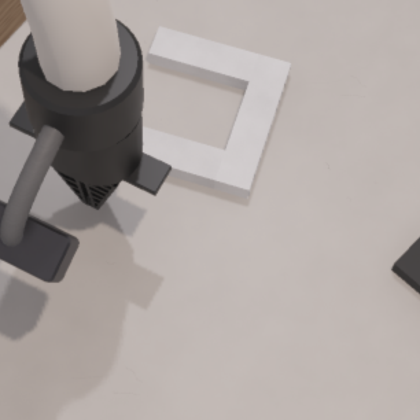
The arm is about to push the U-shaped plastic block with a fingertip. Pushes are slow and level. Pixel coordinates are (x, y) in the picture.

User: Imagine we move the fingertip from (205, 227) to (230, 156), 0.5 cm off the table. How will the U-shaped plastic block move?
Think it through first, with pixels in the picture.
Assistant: In the picture, it goes mostly up.
The center of mass is at (213, 113).
The push's line passes right of the center of mass.
Pushing up, right of the center of mass, turns it counterclockwise.
Answer: It slides, and turns counterclockwise by about 5° (seen from above).
